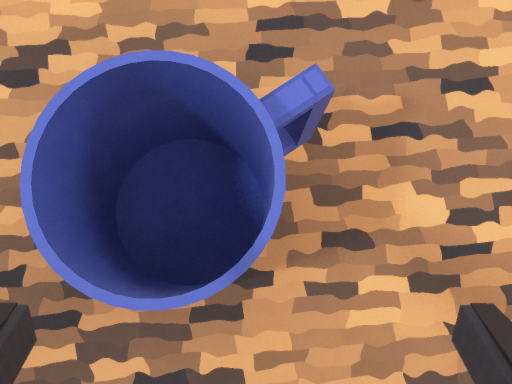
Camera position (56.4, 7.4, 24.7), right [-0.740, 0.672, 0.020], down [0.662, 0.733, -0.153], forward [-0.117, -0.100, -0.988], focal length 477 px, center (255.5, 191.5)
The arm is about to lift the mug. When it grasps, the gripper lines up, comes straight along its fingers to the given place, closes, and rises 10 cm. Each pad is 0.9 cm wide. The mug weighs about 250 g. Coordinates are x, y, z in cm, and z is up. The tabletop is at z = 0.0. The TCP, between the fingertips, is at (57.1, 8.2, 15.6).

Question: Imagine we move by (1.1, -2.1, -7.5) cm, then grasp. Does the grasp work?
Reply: No

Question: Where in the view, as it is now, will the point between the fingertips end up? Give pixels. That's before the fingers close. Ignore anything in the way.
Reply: (179, 271)

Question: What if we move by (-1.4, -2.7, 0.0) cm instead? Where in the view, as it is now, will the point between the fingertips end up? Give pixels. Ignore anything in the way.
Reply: (207, 165)

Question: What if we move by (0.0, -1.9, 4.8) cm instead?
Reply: (104, 222)

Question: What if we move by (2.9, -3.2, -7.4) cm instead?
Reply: (118, 284)
